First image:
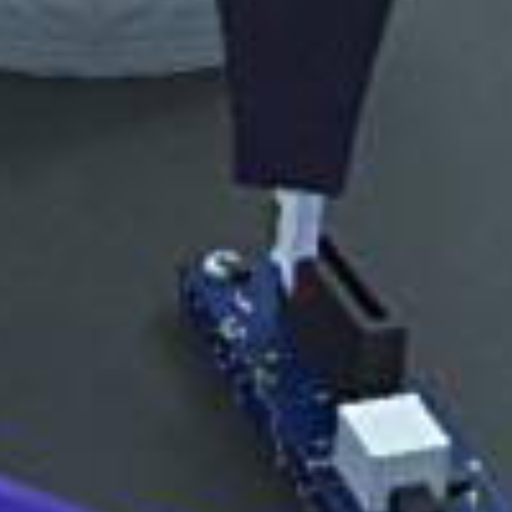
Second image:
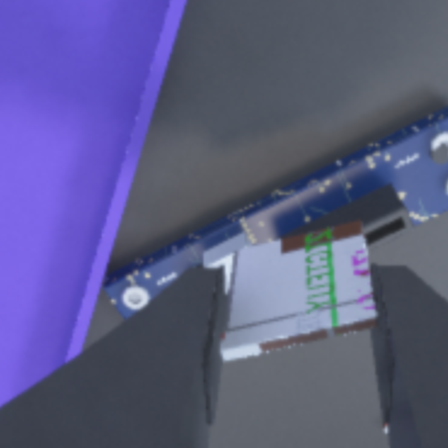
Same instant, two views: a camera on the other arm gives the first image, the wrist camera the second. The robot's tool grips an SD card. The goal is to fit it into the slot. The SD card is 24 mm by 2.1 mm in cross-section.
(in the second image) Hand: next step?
Swing the SD card's back end 7° to the right, pivoting on its leading end. Twist it 10° anticlockwise, as seen from its back end. Move the SD card 8 mm to the right and 10 mm away from the viewer. Then push it straight in.

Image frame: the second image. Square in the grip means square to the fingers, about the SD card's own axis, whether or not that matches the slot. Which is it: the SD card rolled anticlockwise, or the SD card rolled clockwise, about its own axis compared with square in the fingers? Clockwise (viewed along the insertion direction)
anticlockwise

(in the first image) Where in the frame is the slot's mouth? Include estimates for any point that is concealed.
[341, 269]

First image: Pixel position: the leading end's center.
[281, 238]

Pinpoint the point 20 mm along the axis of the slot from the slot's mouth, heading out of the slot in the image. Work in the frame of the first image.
[350, 112]

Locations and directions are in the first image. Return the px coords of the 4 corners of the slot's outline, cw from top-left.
[294, 224], [314, 221], [392, 318], [370, 322]

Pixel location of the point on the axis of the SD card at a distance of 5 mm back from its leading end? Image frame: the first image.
[285, 200]

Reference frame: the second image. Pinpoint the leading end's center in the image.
[297, 240]

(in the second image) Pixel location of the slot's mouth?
[347, 248]

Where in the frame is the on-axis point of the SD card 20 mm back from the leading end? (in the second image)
[298, 297]

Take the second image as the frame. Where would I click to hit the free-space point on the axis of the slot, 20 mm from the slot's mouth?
[366, 295]

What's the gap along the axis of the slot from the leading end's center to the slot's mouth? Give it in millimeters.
9 mm

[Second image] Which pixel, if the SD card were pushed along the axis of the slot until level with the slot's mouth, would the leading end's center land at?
[292, 221]

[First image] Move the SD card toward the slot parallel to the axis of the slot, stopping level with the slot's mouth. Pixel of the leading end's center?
[278, 311]
